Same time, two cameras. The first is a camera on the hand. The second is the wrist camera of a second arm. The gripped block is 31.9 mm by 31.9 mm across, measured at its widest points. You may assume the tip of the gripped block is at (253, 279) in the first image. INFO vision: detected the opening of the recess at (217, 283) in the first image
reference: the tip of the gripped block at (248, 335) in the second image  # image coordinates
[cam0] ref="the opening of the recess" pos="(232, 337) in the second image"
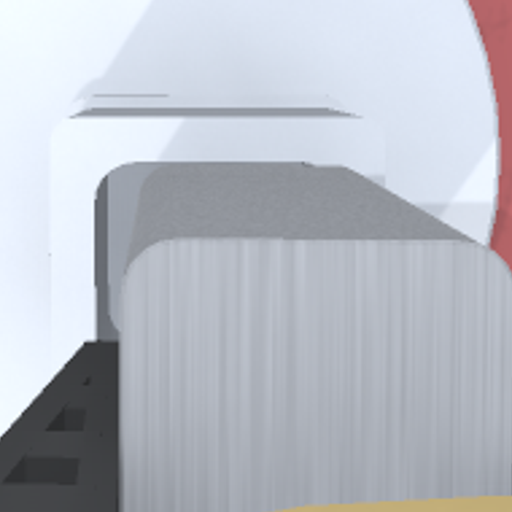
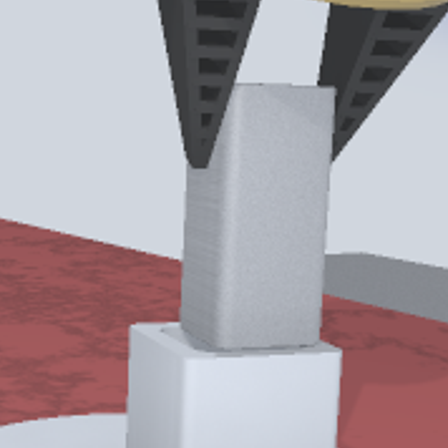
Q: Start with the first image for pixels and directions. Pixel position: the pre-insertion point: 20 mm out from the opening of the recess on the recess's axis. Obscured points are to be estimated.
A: (224, 313)

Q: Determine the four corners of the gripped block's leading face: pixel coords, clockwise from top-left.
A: (138, 164), (369, 165), (367, 394), (138, 391)

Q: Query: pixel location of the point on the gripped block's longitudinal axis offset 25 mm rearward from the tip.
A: (269, 318)

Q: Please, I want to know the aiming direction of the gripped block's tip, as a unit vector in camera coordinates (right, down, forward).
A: [0.02, -0.04, 1.00]

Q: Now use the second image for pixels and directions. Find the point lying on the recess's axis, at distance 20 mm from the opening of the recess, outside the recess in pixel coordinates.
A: (236, 266)

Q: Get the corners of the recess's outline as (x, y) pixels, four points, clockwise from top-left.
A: (154, 327), (261, 323), (315, 347), (199, 353)

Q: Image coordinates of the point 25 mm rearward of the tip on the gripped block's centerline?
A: (252, 247)

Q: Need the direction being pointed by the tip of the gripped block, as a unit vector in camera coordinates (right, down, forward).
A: [-0.04, 0.98, 0.18]

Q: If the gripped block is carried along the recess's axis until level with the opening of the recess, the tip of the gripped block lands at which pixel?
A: (248, 336)

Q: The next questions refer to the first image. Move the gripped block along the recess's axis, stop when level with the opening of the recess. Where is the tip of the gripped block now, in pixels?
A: (253, 278)

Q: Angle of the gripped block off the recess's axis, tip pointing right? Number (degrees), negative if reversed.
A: 0

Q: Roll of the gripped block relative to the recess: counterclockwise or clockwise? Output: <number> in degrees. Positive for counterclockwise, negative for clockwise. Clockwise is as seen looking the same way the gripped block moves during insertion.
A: 0

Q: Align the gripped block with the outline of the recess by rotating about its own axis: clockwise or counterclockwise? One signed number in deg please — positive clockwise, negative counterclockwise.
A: 0

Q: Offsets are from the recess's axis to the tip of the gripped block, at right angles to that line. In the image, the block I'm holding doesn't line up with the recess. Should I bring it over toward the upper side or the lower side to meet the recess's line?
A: lower

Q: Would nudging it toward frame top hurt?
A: Yes
